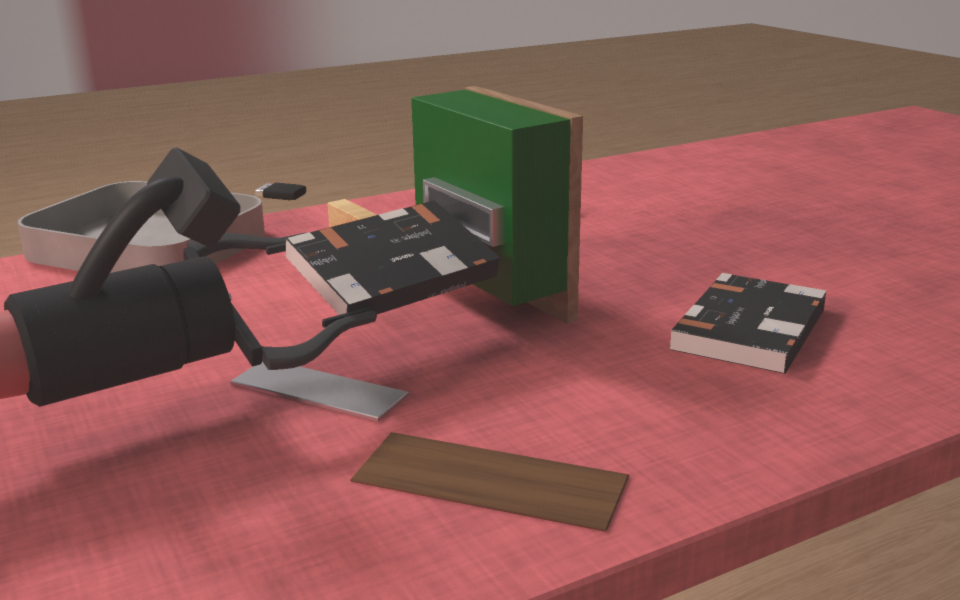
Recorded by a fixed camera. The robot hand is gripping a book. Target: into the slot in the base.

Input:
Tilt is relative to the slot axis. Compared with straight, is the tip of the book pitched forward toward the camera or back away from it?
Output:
The tip is pitched back away from the camera.
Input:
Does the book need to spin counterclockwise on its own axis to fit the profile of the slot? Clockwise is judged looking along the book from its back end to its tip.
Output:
yes
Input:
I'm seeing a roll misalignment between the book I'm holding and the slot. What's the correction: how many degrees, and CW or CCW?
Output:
17° CCW
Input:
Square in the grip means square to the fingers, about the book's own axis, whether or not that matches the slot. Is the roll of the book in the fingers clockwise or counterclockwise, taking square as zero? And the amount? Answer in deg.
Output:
0°
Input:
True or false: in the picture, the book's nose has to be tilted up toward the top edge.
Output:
False
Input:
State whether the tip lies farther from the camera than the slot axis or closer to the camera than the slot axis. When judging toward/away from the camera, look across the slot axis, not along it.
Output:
closer
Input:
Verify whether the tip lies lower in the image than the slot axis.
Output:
yes
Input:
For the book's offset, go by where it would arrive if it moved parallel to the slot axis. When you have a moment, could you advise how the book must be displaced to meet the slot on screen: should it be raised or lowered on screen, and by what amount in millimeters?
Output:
Raised, 17.5 mm
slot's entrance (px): [455, 211]
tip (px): [465, 237]
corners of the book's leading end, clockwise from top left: [435, 201], [500, 258], [497, 274], [433, 217]
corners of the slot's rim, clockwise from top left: [426, 187], [487, 214], [488, 238], [426, 209]
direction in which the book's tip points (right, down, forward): [0.79, -0.26, 0.55]
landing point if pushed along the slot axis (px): [468, 236]
